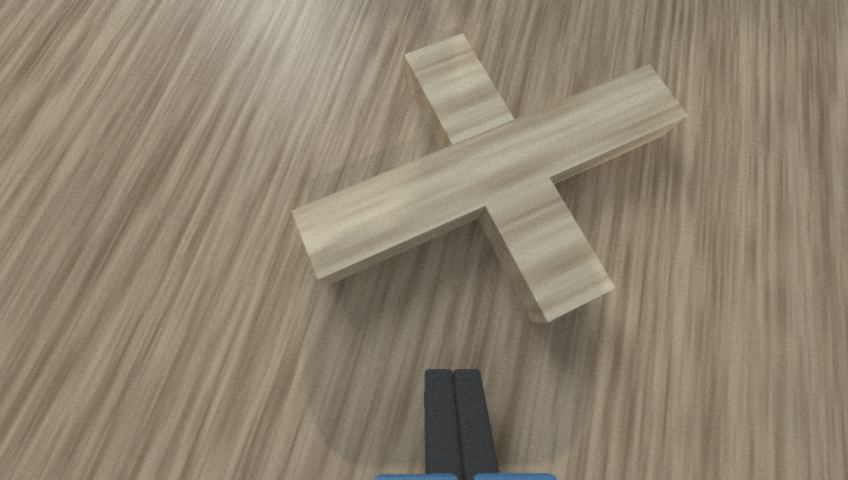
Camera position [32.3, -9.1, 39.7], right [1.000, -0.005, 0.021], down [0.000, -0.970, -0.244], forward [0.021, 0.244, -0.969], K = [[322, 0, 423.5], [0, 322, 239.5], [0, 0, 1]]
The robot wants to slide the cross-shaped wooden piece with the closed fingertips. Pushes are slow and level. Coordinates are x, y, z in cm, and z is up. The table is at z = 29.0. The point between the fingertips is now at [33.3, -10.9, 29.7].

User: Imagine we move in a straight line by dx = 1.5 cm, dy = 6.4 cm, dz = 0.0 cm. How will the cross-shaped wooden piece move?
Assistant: It slides along with almost no turn.
